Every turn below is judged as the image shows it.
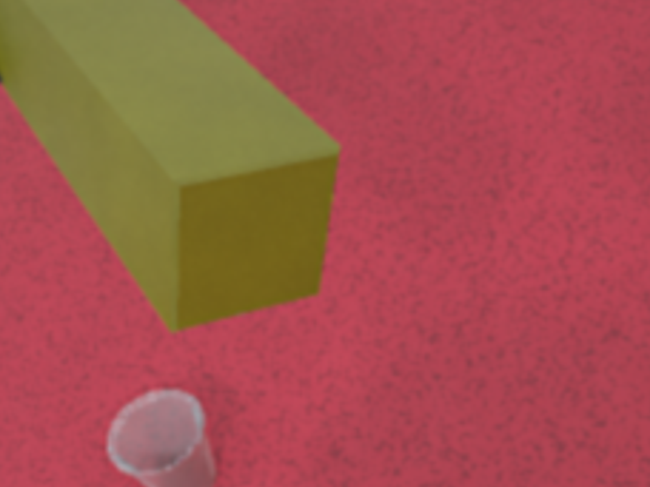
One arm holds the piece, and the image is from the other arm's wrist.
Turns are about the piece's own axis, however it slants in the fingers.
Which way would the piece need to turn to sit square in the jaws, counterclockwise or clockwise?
counterclockwise

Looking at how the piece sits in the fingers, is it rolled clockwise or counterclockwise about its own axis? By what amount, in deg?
clockwise, 31°
